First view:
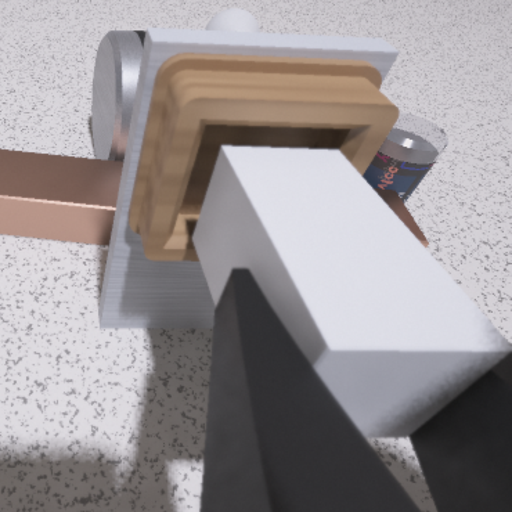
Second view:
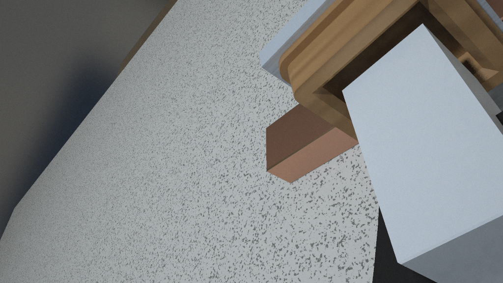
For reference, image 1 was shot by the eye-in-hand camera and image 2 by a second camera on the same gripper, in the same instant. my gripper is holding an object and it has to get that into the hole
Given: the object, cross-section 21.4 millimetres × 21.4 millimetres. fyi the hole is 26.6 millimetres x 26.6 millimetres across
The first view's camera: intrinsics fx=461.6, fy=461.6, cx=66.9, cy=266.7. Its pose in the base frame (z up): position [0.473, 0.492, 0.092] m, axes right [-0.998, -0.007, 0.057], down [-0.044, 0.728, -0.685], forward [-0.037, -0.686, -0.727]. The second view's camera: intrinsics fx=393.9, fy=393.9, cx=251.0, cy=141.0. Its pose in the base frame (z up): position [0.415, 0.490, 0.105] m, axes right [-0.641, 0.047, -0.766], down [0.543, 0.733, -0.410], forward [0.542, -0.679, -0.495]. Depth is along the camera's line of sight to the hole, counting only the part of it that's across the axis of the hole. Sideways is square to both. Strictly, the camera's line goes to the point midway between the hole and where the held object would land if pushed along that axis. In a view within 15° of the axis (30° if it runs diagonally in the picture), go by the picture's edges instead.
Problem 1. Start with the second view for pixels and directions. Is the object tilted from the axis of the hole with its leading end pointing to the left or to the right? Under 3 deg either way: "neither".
neither
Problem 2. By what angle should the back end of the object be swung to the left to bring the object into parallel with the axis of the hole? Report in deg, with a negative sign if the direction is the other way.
-1
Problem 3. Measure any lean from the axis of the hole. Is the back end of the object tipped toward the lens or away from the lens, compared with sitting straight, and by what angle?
Toward the lens, 3°
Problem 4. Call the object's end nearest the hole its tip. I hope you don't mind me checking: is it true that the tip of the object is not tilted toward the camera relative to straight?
Yes
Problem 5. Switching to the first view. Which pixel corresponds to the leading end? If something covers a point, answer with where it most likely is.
[259, 196]
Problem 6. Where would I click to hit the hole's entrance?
[256, 193]
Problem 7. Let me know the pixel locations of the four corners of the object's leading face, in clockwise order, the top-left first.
[221, 145], [337, 149], [291, 240], [191, 237]
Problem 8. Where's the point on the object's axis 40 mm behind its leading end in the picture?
[359, 374]
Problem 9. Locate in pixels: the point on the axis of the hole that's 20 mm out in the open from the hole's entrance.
[294, 268]
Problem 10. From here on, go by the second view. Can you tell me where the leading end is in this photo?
[408, 83]
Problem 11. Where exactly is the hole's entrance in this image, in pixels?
[405, 82]
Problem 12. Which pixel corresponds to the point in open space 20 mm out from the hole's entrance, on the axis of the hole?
[441, 144]
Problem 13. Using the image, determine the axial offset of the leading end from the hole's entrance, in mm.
0.8 mm
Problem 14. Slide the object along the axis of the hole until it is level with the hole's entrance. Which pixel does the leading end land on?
[407, 81]
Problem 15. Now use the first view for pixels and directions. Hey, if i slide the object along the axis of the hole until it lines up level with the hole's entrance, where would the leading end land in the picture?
[257, 194]
